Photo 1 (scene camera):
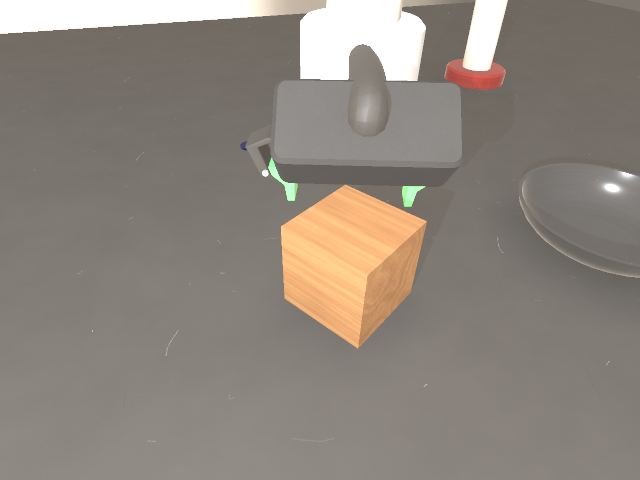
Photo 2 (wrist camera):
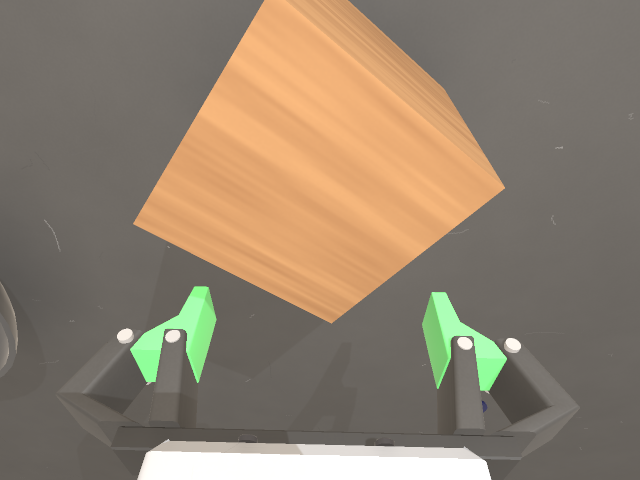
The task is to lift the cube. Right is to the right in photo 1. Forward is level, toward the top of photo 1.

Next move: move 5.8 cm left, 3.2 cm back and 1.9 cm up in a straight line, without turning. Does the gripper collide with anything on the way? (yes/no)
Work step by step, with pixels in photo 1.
Path of the gripper's tip: (349, 196) to (266, 197)
Height above the table: 4.4 cm to 6.3 cm
After 3.6 cm, a finger hits the cube at (369, 196).
Answer: yes
